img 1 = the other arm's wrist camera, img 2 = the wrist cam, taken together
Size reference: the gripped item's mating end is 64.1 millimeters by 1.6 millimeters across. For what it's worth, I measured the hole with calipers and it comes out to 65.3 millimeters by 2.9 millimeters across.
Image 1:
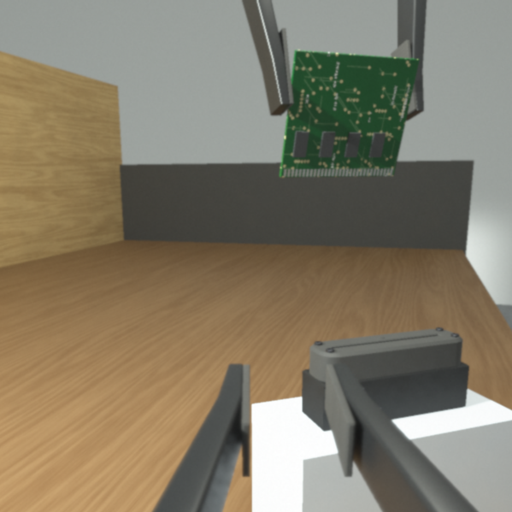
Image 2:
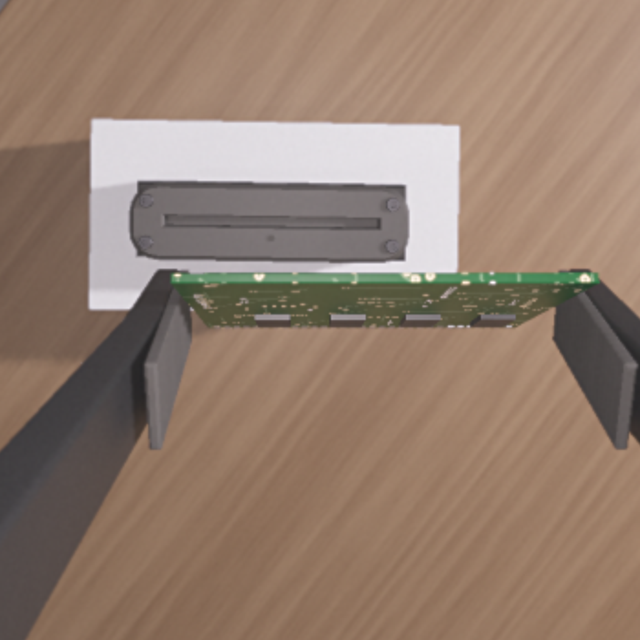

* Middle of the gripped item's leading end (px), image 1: (338, 176)
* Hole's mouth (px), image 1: (387, 340)
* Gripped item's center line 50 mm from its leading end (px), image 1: (357, 68)
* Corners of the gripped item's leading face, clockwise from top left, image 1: (281, 176), (390, 175), (391, 176), (282, 177)
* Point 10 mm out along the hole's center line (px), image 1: (388, 322)
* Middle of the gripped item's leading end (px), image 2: (361, 324)
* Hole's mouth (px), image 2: (271, 222)
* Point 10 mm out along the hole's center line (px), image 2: (270, 224)
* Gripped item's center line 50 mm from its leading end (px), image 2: (382, 284)
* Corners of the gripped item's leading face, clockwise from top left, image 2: (214, 320), (508, 320), (509, 328), (214, 328)
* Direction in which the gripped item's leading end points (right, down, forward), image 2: [-0.01, 0.28, 0.96]
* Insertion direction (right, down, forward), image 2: [0.00, 0.00, 1.00]
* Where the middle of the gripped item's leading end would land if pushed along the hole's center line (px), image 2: (344, 278)
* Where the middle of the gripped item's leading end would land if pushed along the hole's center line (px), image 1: (333, 336)

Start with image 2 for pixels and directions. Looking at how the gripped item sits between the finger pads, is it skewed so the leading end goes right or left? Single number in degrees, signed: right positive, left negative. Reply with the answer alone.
-0.5

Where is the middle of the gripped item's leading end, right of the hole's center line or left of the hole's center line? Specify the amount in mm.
Right, 22.2 mm

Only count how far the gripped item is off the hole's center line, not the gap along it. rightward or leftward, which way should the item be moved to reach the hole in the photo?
leftward

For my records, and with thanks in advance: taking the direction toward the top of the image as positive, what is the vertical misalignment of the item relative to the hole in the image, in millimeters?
-16.9 mm

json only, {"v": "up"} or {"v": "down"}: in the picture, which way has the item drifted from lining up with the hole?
{"v": "down"}

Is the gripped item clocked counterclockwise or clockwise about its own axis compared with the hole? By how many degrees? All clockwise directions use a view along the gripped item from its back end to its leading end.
Counterclockwise, 1.0°

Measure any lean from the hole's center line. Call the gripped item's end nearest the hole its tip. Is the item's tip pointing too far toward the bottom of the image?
Yes

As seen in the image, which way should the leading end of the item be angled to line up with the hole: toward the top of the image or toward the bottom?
top

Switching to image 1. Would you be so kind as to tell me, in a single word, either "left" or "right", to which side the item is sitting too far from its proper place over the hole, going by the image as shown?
left

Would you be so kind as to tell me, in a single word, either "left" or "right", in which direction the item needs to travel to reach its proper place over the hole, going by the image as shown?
right

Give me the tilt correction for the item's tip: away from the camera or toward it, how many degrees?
Toward the camera, 14.3°

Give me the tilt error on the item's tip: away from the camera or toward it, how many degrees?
Away from the camera, 14.3°
